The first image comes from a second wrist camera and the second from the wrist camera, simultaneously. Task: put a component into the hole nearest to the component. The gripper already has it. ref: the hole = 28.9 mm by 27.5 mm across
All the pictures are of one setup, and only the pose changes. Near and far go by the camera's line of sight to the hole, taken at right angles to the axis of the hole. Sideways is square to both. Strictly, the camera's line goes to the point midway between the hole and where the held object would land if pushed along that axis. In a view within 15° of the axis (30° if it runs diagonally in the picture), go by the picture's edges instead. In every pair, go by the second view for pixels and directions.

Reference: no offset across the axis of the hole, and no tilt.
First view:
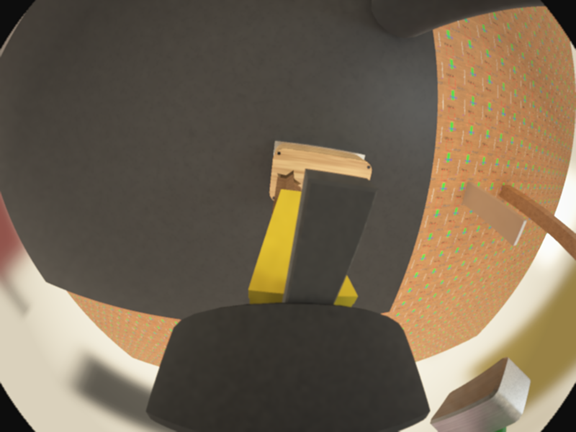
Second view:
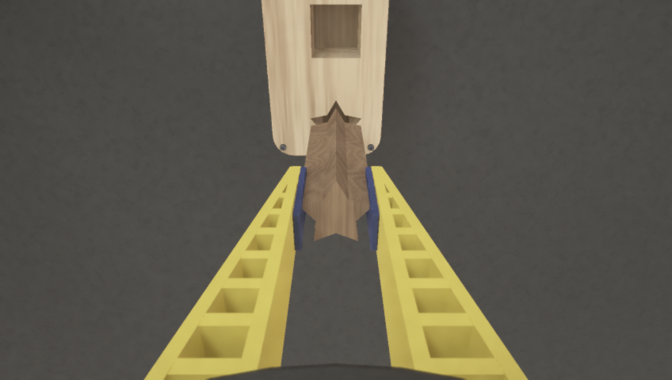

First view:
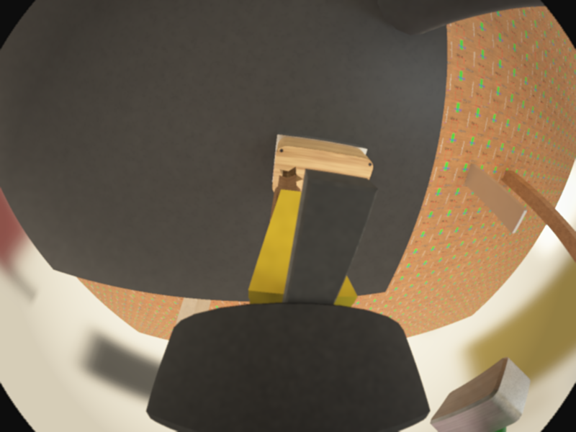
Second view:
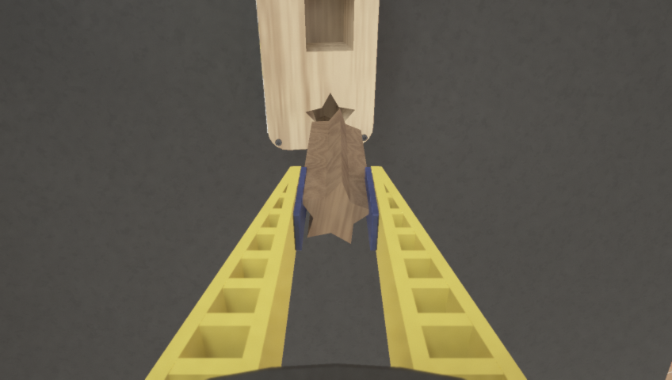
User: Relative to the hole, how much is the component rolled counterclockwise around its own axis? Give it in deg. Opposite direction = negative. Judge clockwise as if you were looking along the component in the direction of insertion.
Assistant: -10.3
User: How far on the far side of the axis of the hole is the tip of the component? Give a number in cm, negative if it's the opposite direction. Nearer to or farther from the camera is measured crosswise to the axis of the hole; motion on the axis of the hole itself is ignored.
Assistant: 0.22

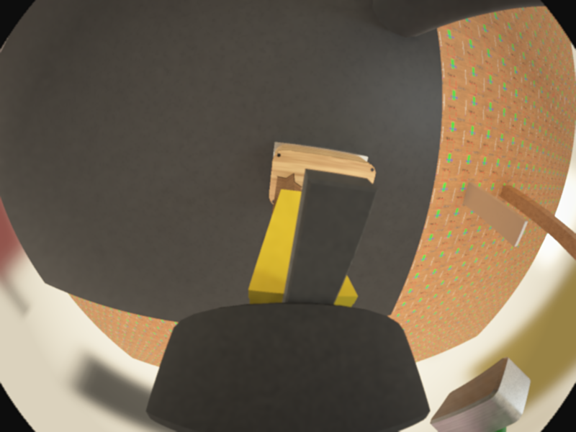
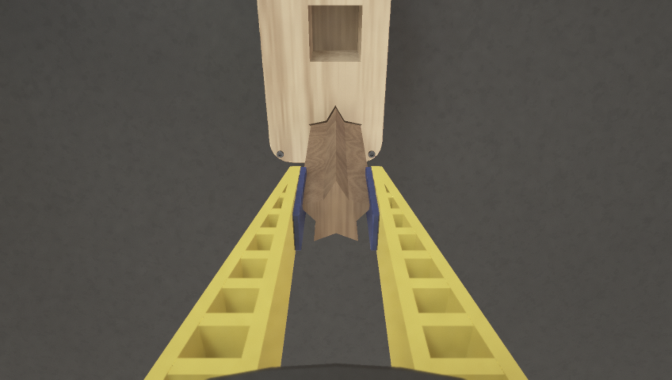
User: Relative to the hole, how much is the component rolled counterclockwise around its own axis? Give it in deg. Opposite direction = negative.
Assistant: 0.0
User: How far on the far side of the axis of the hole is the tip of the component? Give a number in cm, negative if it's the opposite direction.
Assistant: 0.03
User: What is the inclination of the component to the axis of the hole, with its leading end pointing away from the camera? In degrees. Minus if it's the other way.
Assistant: 0.0
